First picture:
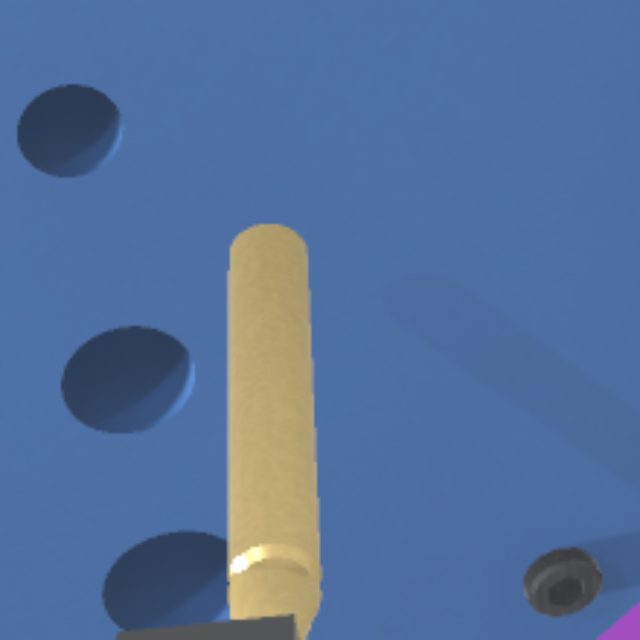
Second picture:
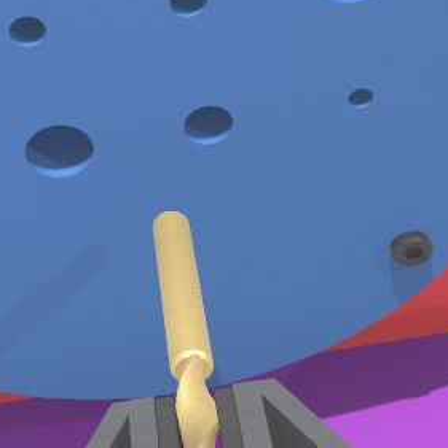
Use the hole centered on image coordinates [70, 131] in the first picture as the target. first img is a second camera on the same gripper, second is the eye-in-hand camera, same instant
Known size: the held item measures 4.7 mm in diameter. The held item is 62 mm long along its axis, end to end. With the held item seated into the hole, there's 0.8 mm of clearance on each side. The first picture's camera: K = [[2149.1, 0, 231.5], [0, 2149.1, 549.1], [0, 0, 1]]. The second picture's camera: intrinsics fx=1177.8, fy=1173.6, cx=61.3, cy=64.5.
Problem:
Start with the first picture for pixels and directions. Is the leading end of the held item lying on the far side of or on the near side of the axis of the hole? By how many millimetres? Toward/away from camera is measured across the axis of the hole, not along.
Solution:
8 mm to the far side

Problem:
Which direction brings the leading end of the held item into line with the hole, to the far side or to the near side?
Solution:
Near side

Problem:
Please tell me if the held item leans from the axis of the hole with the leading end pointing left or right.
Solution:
Right

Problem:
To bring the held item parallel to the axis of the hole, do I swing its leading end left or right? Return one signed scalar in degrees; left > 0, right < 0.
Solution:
10
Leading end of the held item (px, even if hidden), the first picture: (268, 251)
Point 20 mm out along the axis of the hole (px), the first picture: (117, 331)
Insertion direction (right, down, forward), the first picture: [-0.18, -0.67, 0.72]
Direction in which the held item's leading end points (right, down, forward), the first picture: [0.00, -0.70, 0.72]
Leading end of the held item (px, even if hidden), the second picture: (170, 224)
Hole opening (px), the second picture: (208, 125)
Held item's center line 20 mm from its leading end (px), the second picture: (185, 322)
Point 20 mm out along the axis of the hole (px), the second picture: (232, 236)
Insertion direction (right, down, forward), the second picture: [-0.04, -0.59, 0.80]
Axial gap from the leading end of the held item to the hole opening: 6 mm
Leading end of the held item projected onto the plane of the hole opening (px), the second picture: (165, 190)
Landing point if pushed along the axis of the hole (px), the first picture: (248, 192)

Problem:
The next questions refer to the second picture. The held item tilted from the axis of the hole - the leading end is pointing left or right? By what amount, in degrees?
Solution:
0°
